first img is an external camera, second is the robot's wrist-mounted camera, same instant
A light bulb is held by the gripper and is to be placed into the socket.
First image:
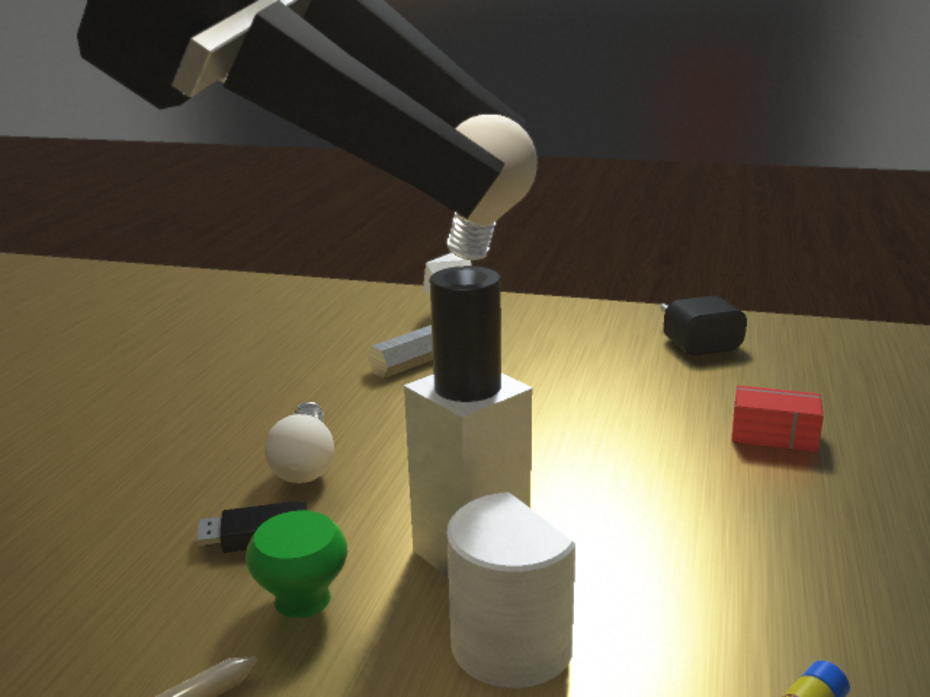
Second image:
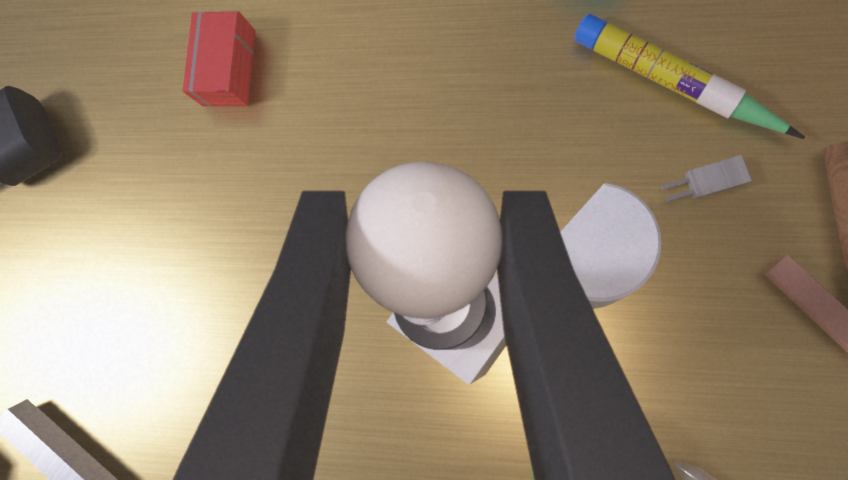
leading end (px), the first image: (466, 249)
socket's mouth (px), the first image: (465, 277)
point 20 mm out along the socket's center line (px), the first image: (463, 218)
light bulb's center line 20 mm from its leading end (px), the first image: (480, 196)
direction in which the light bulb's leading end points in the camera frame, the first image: [-0.22, 0.78, 0.59]
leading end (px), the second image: (424, 298)
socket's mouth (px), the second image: (439, 301)
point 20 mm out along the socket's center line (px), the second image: (426, 295)
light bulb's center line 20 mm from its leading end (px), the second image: (424, 264)
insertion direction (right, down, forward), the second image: [0.16, 0.16, 0.97]
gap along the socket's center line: 8.8 mm
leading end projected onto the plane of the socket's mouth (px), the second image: (429, 300)
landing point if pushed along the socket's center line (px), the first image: (467, 274)
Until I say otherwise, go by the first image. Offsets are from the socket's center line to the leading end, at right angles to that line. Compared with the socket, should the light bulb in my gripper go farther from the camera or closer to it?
It should go closer to the camera.
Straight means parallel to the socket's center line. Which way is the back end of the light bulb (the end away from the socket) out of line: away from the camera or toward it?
Toward it
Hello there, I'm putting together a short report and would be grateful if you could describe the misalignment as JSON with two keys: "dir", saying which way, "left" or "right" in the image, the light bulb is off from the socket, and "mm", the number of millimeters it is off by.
{"dir": "right", "mm": 0.8}
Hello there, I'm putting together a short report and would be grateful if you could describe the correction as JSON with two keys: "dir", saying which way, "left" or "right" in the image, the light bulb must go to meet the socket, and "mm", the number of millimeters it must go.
{"dir": "left", "mm": 0.8}
